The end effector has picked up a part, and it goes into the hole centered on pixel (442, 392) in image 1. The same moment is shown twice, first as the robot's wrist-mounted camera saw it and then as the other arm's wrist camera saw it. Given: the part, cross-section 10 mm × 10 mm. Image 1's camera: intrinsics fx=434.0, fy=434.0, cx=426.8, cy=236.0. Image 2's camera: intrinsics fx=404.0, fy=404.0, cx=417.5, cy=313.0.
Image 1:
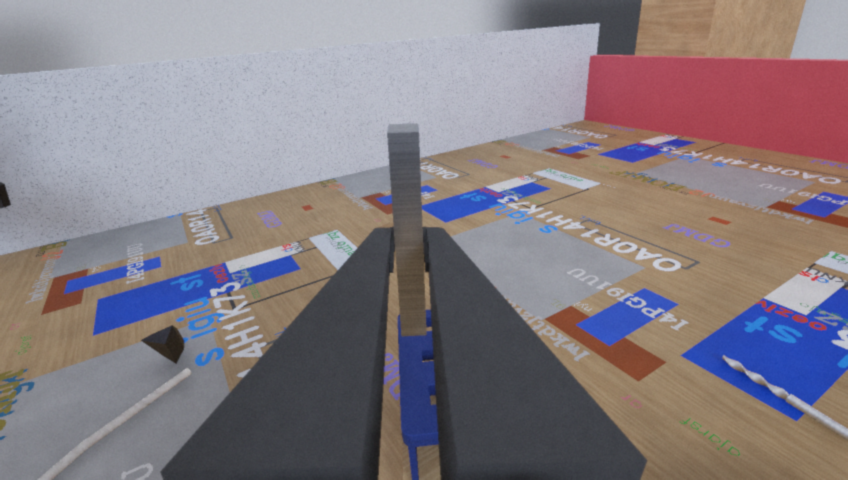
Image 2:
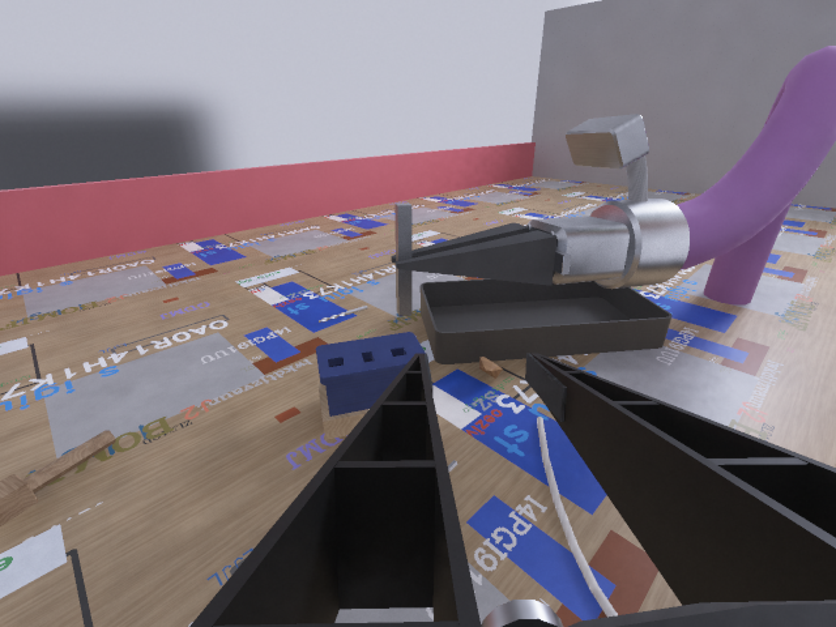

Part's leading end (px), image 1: (413, 328)
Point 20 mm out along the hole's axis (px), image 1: (439, 358)
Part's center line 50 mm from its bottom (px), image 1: (407, 216)
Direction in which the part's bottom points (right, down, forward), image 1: [0.03, 0.89, 0.46]
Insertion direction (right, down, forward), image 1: [0.06, 0.90, 0.44]
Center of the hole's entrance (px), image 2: (398, 351)
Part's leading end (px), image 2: (403, 313)
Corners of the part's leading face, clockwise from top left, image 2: (397, 311), (408, 310), (410, 315), (399, 316)
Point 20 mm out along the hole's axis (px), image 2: (397, 330)
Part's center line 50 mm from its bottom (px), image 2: (403, 249)
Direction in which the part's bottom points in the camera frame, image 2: [-0.01, 0.91, 0.40]
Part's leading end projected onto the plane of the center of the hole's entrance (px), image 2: (405, 357)
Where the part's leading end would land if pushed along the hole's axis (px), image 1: (420, 400)
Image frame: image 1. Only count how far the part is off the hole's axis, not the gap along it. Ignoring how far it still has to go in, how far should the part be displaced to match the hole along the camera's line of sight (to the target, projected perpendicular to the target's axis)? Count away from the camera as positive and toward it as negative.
+3.4 mm
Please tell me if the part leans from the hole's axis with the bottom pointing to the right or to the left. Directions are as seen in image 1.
Left
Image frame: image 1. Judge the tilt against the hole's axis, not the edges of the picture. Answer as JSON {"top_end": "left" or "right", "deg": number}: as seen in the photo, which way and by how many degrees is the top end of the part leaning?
{"top_end": "right", "deg": 2}
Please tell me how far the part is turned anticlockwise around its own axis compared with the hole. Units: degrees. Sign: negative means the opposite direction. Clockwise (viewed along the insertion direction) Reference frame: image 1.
-3
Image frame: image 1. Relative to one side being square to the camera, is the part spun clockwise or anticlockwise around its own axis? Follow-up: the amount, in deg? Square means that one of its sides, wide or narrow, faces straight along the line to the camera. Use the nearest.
Clockwise, 1 degree
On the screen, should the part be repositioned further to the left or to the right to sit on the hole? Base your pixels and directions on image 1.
It should be repositioned further to the right.
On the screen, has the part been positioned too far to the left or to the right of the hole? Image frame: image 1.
It has been positioned too far to the left.
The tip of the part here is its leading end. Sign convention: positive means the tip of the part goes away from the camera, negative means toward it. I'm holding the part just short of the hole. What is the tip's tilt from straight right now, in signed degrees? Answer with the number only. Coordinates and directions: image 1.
2
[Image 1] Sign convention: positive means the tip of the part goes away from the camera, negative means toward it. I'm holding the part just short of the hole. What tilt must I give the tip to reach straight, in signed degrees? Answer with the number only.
-2
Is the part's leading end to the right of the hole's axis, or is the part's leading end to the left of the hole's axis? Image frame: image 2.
Right
